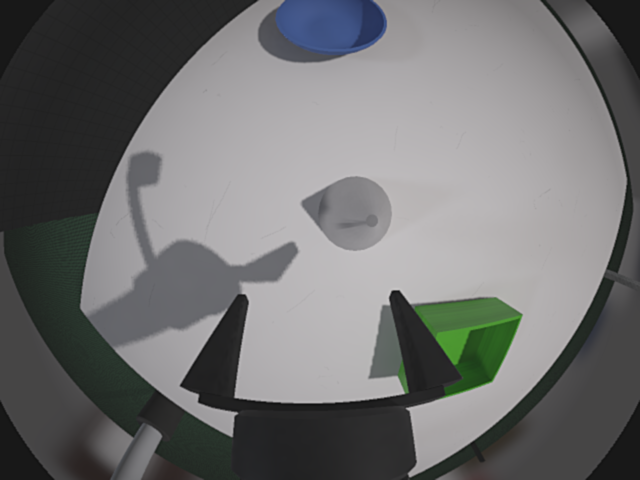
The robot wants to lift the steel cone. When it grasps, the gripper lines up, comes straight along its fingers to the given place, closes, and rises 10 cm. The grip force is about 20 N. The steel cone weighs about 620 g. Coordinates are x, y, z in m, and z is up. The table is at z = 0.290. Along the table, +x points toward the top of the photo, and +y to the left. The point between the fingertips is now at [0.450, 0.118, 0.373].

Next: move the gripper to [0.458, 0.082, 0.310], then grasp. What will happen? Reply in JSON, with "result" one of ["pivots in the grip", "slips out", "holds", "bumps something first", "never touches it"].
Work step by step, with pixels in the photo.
Open fingertips: [310, 257] and [406, 253]
Their height above the table: 0.020 m
Way in: clear.
Between the pads: nothing. They close 0.007 m short of it.
Answer: {"result": "never touches it"}

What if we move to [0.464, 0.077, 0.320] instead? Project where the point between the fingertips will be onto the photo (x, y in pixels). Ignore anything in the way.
[369, 251]

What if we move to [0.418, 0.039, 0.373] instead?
[434, 333]

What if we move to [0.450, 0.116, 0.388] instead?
[321, 311]

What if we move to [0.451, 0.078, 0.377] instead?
[389, 297]
